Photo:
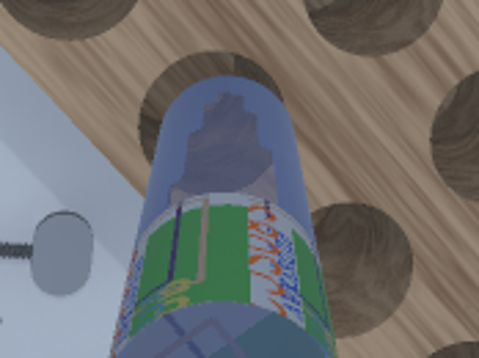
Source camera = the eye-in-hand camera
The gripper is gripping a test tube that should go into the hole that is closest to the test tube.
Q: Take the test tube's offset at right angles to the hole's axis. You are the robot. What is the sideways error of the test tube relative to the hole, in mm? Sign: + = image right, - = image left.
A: +2.0 mm
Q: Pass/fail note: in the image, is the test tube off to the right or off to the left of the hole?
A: Off to the right
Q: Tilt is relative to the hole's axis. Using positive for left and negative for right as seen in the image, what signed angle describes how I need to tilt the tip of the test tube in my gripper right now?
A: 10°
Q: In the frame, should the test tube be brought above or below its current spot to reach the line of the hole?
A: Above
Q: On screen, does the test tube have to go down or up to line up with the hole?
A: Up
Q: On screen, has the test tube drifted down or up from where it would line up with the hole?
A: Down
